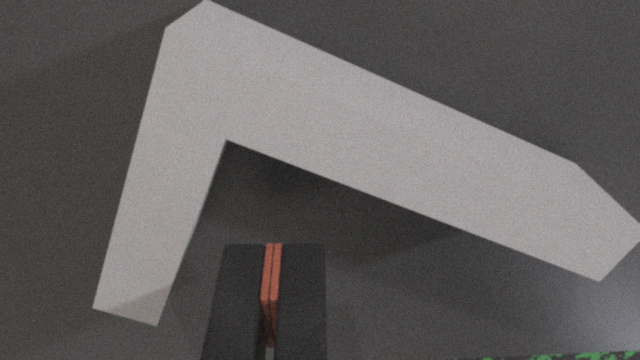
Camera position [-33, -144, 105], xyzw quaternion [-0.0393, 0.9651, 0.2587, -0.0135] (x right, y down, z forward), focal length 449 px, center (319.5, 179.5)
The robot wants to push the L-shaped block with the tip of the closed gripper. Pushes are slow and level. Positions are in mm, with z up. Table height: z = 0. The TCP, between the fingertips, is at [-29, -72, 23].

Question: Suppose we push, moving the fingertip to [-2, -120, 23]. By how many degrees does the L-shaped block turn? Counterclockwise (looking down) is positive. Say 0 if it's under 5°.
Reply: -34

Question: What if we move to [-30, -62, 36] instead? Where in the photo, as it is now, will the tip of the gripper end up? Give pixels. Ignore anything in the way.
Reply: [272, 340]

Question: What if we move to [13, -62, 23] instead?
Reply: [104, 290]

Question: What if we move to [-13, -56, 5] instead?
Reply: [223, 263]

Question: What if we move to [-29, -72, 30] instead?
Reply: [271, 290]

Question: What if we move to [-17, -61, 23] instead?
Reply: [226, 298]

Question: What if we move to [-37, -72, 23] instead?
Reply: [310, 271]
